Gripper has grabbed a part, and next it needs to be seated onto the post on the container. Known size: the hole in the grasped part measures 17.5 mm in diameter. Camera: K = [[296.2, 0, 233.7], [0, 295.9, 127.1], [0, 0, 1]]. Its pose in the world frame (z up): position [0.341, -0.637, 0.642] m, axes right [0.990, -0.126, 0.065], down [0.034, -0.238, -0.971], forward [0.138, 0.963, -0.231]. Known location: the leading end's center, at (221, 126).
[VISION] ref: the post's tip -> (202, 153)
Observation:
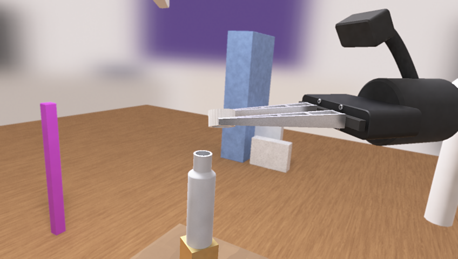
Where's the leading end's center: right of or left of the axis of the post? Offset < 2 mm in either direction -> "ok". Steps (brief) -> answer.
Leading end at (221, 126), post at (202, 153)
Gap along the axis ≈ 27.9 mm
Pushed straight on, it lands at (220, 157)
Its miss has a component of 17.4 px right
Scale that way ≈ 1.14 px/mm
Offset = 17.4 / 1.14 = 15.3 mm
So: Right

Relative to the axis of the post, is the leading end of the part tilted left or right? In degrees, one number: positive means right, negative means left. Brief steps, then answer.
Leading end at (221, 126)
10 mm back along its center line: (221, 114)
If it were straight, that would be at (222, 114)
The difference has a component of 0.8 px left
At about 1.19 px/mm, that's 0.8 / 1.19 = 0.7 mm
Its top leans asin(0.7 / 10) = 4° that way, so its leading end points right
So: 4

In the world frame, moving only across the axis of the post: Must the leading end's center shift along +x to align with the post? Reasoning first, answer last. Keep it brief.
Move right ≈ -15.3 mm, along [1.00, -0.07, 0.00]
Move farther from the camera ≈ 10.4 mm, along [0.07, 1.00, 0.00]
x: -15.3 × 1.0 + 10.4 × 0.07 = -14.6 mm
So: No

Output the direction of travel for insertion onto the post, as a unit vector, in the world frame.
[0.00, 0.00, -1.00]

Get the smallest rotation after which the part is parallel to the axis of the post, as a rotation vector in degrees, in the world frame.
[19, 3, 0]

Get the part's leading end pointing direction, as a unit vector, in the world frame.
[0.04, -0.33, -0.94]

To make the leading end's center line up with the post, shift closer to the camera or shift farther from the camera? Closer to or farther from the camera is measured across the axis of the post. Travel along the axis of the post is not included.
Farther

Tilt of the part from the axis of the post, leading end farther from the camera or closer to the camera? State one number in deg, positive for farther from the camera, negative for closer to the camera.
-19

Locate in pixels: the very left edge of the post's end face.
(193, 152)

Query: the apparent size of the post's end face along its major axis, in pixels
18 px

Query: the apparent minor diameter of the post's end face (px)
6 px

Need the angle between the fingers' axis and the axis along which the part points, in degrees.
87°

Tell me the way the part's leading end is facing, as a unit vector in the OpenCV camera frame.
[0.02, 1.00, -0.10]

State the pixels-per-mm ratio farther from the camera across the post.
0.4
